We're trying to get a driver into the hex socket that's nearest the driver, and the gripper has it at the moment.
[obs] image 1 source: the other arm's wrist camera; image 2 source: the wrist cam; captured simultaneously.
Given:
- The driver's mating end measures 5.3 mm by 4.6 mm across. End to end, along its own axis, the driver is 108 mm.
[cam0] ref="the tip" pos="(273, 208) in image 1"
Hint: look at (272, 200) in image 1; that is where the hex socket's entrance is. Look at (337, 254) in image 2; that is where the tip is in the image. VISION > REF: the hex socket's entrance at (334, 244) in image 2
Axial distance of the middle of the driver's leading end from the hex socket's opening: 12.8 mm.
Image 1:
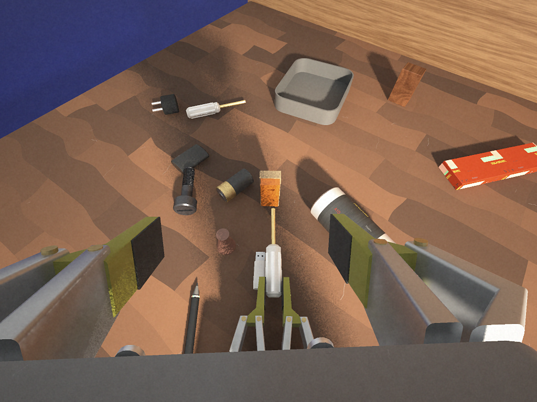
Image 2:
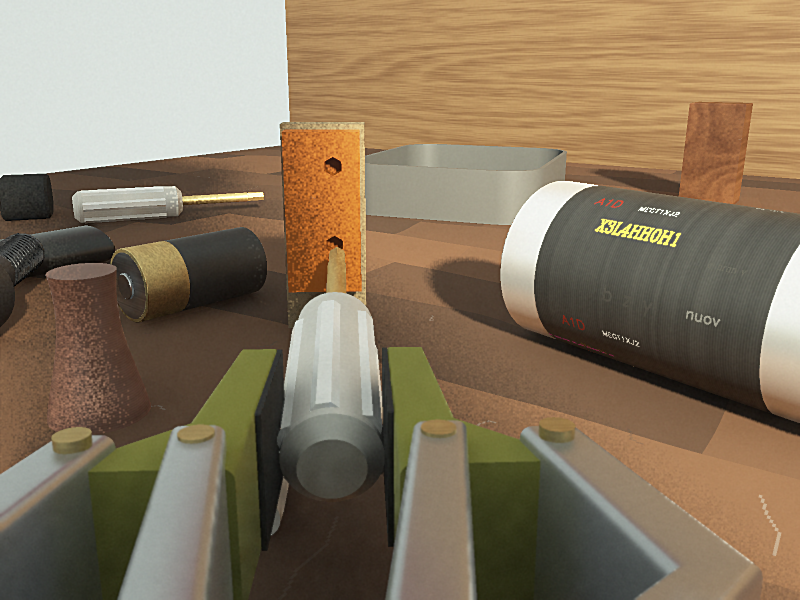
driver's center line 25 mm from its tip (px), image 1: (273, 226)
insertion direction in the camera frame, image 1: [0.02, -0.85, 0.53]
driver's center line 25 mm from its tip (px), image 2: (336, 285)
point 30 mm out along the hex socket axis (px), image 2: (331, 269)
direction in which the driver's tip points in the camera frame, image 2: [-0.07, -0.38, 0.92]
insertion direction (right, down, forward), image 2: [-0.05, -0.30, 0.95]
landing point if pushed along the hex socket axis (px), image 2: (338, 245)
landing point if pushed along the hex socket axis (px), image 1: (273, 200)
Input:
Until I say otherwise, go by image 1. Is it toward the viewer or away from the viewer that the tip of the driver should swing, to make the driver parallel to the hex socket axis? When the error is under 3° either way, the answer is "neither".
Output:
away
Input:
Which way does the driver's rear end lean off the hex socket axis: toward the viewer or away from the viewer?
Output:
away
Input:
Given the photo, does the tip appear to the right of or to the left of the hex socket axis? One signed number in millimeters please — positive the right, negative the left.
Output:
1
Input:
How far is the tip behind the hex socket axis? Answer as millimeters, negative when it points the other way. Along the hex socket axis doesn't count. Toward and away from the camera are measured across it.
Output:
0
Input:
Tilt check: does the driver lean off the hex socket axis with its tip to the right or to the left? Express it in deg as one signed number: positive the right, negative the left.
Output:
-1
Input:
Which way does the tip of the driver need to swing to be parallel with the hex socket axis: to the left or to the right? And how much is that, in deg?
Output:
1° right
